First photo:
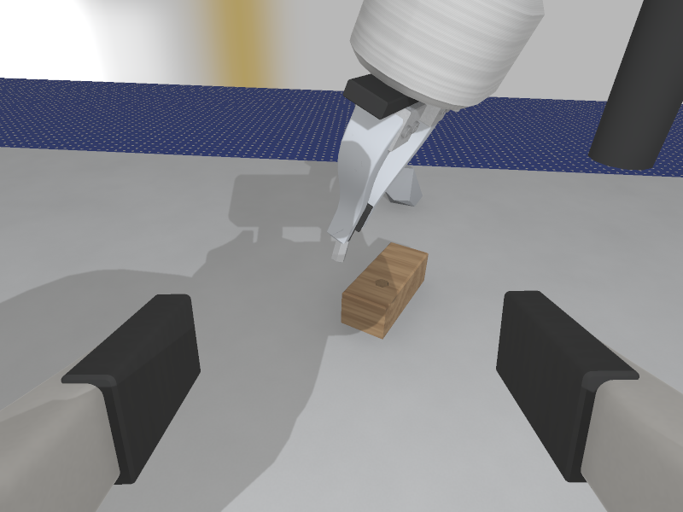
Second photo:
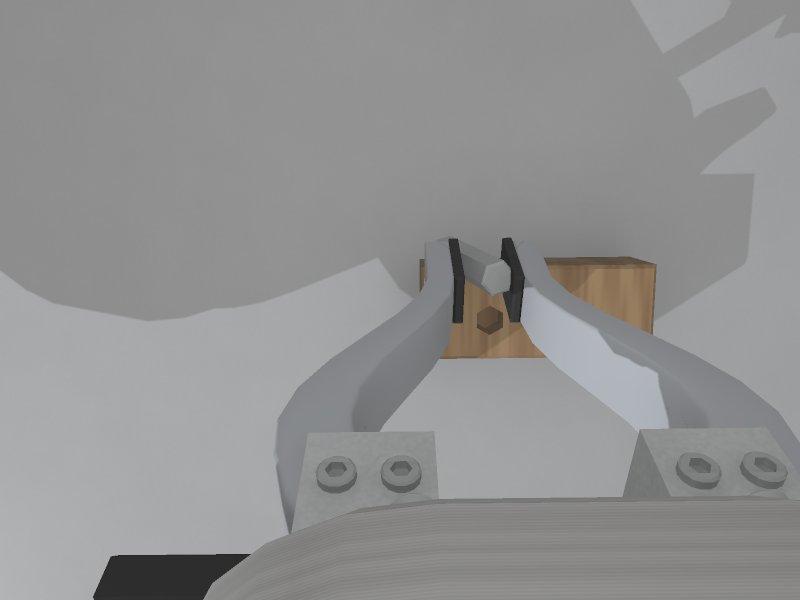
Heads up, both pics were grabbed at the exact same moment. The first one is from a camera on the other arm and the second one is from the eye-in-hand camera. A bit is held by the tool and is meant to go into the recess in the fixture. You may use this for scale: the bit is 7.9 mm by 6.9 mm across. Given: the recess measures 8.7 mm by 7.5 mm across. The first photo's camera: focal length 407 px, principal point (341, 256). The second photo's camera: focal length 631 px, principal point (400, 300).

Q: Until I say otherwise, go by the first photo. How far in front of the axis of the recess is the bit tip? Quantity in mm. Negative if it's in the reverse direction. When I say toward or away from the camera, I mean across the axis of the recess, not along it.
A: 3.1
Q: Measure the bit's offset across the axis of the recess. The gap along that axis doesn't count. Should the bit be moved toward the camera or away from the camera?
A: away from the camera
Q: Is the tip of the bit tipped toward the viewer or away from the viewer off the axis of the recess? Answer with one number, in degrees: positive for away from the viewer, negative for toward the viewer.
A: -12.6
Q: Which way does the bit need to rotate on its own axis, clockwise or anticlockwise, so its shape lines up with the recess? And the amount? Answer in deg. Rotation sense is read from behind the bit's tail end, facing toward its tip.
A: Anticlockwise, 16.4 degrees
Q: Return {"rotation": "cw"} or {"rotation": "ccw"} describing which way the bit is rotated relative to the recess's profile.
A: {"rotation": "cw"}
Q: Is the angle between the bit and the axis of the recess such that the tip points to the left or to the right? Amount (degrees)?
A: Left, 12.4 degrees
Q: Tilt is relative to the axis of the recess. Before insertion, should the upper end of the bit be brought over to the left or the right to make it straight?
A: left
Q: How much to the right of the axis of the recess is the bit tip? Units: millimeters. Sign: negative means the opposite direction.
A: -25.9
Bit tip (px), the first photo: (337, 260)
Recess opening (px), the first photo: (381, 283)
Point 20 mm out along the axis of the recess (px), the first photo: (384, 253)
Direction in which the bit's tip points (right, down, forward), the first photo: [-0.25, 0.91, 0.34]
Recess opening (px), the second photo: (489, 320)
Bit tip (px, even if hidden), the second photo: (445, 250)
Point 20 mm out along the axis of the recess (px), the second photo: (500, 336)
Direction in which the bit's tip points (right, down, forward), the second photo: [-0.28, -0.26, 0.92]
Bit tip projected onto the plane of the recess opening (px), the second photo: (441, 244)
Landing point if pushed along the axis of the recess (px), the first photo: (337, 283)
